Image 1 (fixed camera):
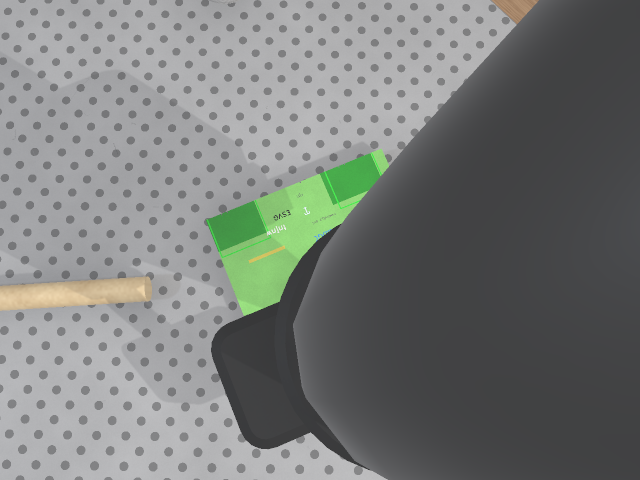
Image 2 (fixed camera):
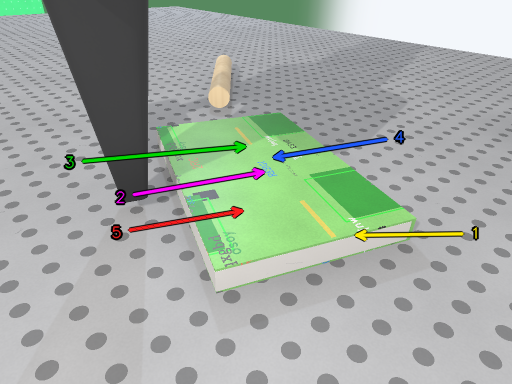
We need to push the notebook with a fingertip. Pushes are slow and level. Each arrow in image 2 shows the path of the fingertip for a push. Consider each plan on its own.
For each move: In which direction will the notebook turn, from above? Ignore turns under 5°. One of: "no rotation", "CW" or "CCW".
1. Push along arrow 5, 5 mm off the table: CCW
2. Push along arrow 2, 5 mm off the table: no rotation
